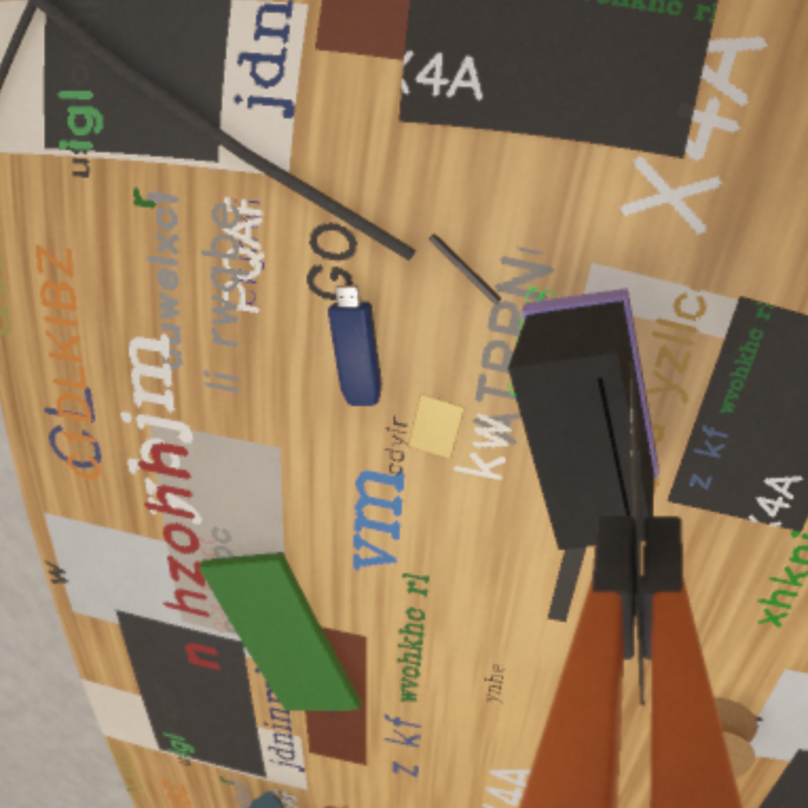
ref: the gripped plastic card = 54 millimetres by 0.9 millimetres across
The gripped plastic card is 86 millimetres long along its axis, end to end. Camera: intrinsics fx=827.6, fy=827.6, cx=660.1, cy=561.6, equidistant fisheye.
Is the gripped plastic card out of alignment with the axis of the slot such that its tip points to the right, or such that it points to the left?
Left
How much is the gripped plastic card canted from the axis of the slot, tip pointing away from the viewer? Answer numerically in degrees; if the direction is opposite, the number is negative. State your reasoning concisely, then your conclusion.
If it were straight, the gripped plastic card would be seen about 34° from end-on
It's seen about 17° from end-on
Its tail end leans 34 - 17 = 17° toward the viewer, so its tip points away from the viewer
Answer: 17
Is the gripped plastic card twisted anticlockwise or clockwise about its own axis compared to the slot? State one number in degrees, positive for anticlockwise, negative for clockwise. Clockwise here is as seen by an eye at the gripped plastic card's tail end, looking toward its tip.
-8
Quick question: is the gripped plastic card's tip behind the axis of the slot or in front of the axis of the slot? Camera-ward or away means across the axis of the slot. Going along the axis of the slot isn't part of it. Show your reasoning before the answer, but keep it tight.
Tip at (632, 454), slot at (616, 457)
Gap along the axis ≈ 8.1 mm
Pushed straight in, it lands at (633, 438)
Its miss has a component of 19.6 px toward the viewer
Scale that way ≈ 2.81 px/mm
Offset = 19.6 / 2.81 = 7.0 mm
Answer: In front
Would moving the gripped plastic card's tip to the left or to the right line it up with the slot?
Left
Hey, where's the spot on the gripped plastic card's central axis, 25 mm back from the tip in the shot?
(634, 482)
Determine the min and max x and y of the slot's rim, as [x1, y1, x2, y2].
[597, 380, 632, 525]
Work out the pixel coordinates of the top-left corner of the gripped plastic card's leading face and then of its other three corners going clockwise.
(629, 365), (633, 365), (635, 537), (632, 537)
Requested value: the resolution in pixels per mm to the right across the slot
3.4
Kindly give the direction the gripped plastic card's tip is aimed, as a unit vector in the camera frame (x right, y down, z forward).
[-0.05, -0.41, 0.91]
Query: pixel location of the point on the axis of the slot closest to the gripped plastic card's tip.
(614, 472)
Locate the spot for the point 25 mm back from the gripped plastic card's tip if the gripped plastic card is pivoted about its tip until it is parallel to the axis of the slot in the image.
(629, 507)
